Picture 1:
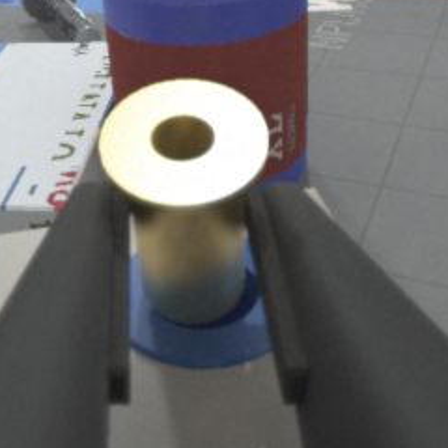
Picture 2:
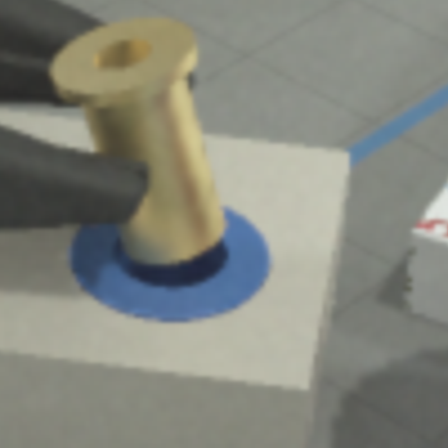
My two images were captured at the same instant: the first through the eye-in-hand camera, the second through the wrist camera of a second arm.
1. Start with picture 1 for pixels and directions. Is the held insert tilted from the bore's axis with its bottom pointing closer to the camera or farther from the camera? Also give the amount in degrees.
farther, 17°
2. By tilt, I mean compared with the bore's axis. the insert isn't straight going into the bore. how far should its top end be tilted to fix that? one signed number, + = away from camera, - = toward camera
+17°
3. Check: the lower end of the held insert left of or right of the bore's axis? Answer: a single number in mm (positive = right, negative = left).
-1
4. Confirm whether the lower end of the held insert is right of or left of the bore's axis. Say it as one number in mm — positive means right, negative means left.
-1
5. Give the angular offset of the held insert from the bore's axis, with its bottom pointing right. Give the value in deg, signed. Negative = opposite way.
0
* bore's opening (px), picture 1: [203, 289]
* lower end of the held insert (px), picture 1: [192, 277]
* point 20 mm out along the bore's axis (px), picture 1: [195, 168]
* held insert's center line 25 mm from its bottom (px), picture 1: [184, 157]
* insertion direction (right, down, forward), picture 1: [0.09, 0.90, 0.43]
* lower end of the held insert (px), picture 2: [174, 233]
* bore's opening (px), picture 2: [170, 252]
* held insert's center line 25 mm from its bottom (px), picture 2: [129, 76]
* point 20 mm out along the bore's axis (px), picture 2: [176, 131]
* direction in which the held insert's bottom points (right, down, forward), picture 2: [0.21, 0.86, 0.47]
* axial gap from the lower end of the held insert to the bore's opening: 2 mm
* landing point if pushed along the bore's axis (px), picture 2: [173, 246]
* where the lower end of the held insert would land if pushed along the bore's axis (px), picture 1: [193, 289]
